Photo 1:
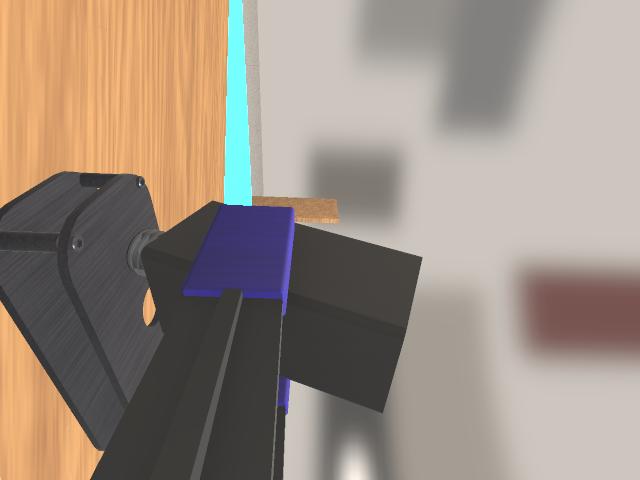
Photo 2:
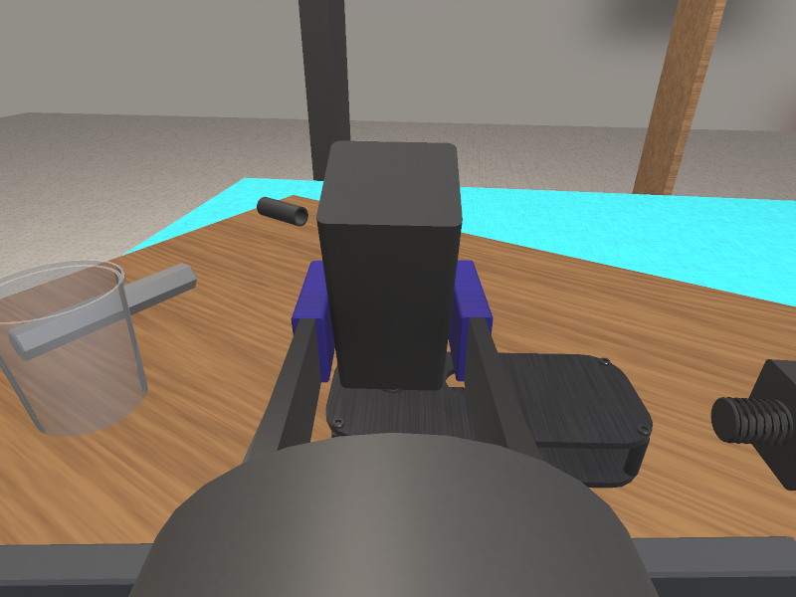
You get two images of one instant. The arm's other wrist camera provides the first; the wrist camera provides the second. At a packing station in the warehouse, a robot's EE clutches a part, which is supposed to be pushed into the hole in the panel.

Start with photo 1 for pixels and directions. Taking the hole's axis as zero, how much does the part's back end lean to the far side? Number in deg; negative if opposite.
-15.7
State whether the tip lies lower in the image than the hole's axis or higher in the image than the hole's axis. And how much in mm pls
18.9 mm higher
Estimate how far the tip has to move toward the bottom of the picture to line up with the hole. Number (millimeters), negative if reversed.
18.9
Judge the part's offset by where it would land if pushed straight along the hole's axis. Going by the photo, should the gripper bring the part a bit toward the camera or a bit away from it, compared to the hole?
A bit away from the camera, 20.6 mm.
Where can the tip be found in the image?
[144, 250]
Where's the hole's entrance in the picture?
[153, 304]
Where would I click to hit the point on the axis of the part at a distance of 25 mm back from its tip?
[208, 270]
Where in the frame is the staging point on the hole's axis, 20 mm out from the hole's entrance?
[206, 306]
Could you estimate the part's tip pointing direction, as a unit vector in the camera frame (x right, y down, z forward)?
[-0.93, -0.24, 0.27]
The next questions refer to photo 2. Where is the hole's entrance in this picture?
[468, 380]
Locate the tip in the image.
[393, 374]
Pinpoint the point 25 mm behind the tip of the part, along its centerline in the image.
[392, 334]
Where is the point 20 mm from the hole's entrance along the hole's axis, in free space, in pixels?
[472, 335]
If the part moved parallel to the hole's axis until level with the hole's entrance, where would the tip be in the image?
[393, 384]
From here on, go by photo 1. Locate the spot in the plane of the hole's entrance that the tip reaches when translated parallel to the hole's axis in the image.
[131, 250]
